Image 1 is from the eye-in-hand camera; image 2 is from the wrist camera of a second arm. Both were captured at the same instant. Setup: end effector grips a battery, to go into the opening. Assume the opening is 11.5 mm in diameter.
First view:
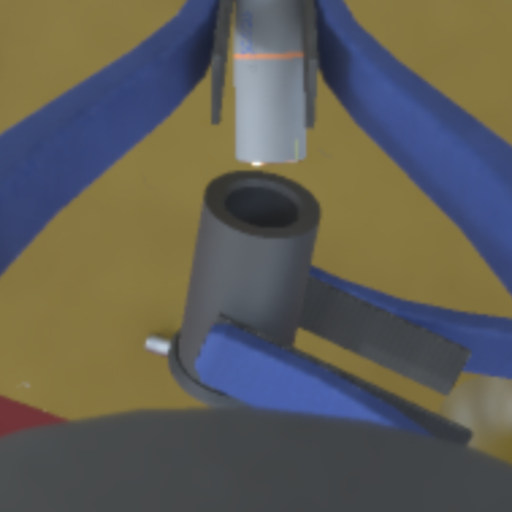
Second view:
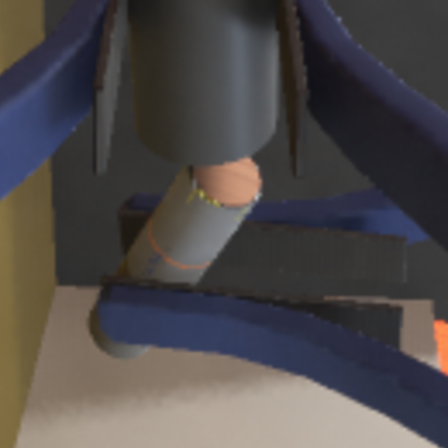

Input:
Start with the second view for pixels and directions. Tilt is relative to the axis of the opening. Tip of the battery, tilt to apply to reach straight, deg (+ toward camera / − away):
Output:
-15°
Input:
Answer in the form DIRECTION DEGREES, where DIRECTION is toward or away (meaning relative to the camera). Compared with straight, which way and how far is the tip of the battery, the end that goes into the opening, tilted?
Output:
toward 15
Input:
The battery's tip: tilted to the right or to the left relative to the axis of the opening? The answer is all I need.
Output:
right
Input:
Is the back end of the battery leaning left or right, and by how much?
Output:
Left, 22°
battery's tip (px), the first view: [271, 160]
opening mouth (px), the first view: [262, 202]
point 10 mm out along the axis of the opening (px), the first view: [273, 146]
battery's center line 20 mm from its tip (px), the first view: [268, 25]
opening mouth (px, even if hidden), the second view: [205, 118]
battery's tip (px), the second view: [226, 173]
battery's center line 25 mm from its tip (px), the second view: [162, 266]
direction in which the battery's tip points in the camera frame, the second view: [0.36, -0.66, -0.66]
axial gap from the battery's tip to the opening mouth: 9.1 mm
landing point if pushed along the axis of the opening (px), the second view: [225, 119]
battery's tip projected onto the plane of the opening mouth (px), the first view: [261, 212]
